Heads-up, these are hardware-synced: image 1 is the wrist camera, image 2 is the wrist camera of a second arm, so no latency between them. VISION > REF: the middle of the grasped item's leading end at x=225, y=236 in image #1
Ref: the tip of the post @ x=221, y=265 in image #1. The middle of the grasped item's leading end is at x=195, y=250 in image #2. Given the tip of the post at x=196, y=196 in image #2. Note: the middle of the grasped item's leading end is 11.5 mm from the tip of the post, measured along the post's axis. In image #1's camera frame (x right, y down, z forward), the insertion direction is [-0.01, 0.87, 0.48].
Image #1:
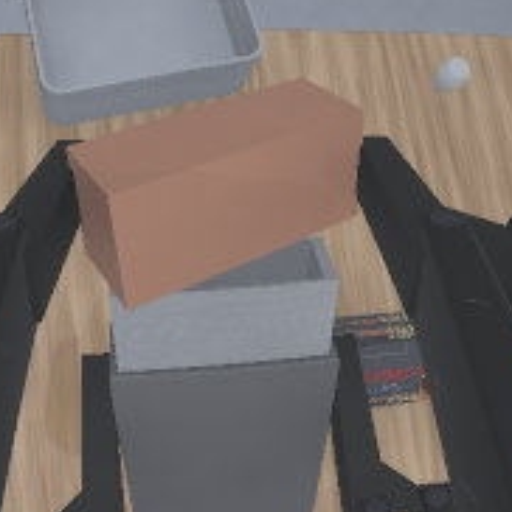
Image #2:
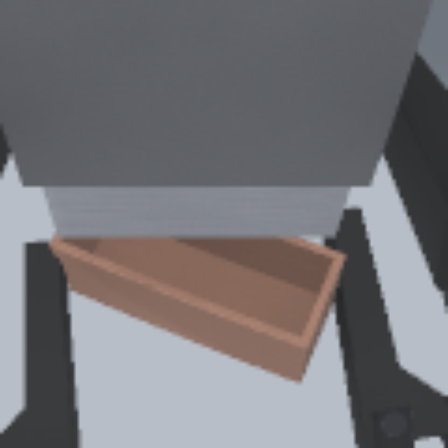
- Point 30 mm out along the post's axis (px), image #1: x=221, y=140
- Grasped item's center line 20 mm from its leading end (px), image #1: x=220, y=146
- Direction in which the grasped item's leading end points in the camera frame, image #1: [0.04, 0.87, 0.49]
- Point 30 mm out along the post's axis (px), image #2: x=196, y=262
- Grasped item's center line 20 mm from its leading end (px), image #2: x=200, y=289
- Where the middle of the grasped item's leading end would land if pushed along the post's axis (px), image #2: x=195, y=223
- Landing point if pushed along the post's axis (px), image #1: x=225, y=281

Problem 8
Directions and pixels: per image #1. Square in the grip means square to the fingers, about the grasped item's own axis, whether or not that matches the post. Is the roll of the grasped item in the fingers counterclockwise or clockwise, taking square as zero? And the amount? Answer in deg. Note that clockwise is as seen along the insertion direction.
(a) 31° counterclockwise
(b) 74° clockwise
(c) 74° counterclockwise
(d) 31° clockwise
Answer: a

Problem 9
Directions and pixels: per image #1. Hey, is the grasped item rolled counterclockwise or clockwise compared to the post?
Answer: Counterclockwise

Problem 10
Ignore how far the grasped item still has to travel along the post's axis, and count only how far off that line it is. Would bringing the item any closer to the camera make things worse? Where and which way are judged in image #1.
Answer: Yes

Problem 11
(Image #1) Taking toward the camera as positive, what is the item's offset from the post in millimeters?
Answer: 5 mm

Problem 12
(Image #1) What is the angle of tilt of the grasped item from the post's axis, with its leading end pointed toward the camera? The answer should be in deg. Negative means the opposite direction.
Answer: 0

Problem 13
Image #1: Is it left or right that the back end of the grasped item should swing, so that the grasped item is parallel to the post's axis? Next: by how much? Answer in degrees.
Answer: Right, 3°

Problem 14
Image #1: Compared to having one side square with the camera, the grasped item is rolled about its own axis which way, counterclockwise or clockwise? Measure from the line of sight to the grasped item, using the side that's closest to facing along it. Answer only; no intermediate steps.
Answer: Counterclockwise

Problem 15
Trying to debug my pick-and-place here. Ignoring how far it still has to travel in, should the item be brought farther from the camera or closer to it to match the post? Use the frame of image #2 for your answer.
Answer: Farther

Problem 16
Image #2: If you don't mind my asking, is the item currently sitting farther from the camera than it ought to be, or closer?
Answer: closer
